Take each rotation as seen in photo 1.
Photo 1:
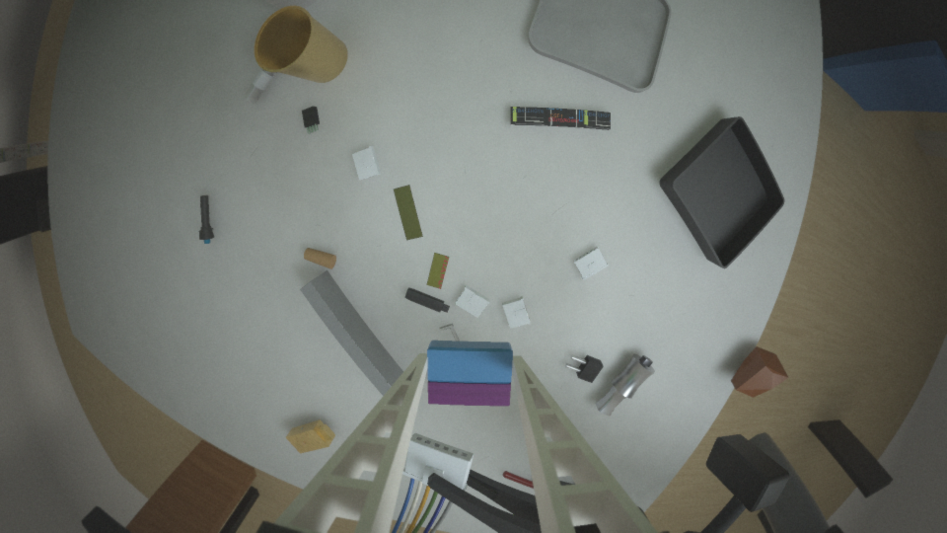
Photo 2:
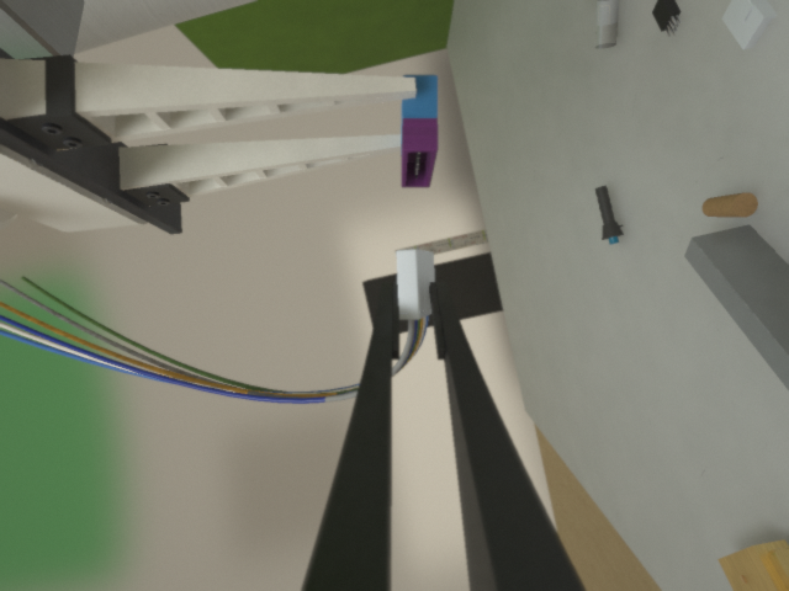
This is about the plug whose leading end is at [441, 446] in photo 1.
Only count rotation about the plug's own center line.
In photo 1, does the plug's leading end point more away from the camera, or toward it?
toward

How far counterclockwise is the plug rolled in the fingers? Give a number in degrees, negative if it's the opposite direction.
-16
